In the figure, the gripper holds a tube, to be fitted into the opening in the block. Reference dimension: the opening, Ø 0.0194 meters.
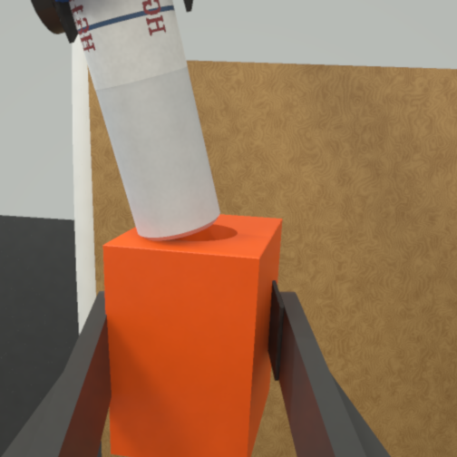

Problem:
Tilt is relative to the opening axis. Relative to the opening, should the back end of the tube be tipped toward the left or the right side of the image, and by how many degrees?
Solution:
Toward the right side, 15 degrees

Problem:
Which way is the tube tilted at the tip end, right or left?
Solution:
Right

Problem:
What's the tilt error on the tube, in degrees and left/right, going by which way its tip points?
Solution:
15° right

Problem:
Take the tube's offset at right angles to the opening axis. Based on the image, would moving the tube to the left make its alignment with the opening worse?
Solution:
Yes

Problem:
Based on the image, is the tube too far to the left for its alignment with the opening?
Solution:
Yes

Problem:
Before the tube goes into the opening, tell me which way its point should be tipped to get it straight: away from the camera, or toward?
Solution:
Toward

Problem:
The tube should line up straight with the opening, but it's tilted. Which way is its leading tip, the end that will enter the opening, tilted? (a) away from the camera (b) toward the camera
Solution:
a

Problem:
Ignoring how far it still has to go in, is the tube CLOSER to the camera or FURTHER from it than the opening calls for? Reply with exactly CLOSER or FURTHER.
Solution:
CLOSER

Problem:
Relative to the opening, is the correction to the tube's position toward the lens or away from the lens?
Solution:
Away from the lens

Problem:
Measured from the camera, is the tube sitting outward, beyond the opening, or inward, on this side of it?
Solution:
Inward
